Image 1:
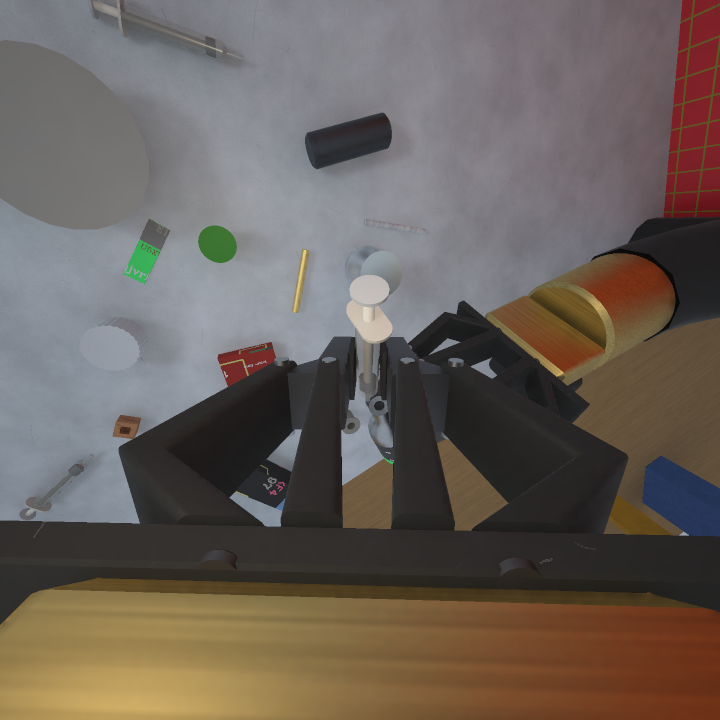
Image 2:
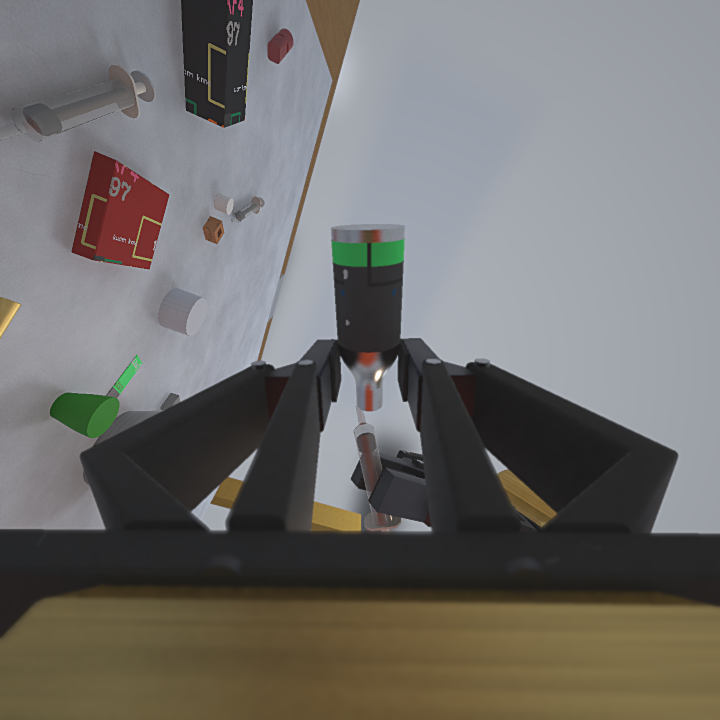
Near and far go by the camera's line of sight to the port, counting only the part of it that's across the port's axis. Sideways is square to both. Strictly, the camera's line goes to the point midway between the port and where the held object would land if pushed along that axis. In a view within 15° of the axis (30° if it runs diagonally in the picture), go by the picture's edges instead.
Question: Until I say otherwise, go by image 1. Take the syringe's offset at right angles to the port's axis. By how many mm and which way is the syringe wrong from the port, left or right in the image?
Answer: 5 mm left

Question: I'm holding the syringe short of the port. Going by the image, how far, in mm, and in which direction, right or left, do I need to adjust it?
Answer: 5 mm, right

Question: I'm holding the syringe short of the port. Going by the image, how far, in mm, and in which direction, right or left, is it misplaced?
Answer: 5 mm, left

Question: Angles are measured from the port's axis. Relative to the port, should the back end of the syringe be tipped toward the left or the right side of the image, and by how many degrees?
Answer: Toward the left side, 10.9 degrees

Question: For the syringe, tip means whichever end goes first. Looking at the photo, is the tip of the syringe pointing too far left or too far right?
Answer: It's pointing too far left.

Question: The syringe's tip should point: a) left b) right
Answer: b

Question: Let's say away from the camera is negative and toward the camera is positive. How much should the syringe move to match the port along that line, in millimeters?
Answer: +5 mm

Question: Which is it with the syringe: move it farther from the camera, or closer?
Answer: Move it closer to the camera, 5 mm.

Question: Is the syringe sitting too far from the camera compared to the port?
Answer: Yes

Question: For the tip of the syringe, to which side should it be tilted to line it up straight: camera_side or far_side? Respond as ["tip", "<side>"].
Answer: ["tip", "camera_side"]

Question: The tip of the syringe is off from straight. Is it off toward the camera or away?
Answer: away

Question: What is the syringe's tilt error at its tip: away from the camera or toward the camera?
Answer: The tip is off by 8.5° away from the camera.
